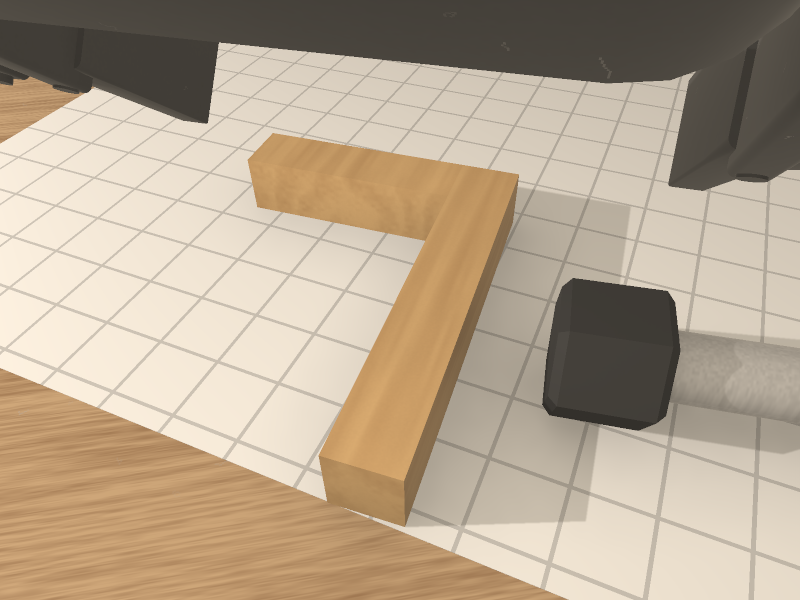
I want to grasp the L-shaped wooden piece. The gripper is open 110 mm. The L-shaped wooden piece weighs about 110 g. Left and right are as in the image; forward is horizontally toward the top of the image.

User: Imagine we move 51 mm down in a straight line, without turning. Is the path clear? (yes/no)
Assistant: yes
